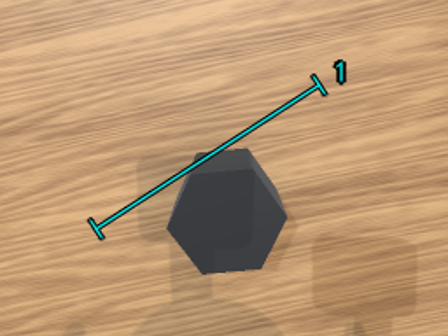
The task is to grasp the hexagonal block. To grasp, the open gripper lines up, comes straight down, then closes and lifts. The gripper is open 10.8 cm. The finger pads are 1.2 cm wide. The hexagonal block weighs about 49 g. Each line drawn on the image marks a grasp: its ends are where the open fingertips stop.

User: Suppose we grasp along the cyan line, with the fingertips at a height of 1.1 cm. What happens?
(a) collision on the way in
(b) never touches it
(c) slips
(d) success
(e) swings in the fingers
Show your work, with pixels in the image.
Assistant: Open fingertips: (96, 228) and (319, 85)
Way in: clear.
The fingers overlap it by 3.3 cm from their tips.
They meet a corner or a slope.
That's too steep for friction to hold.
Answer: c
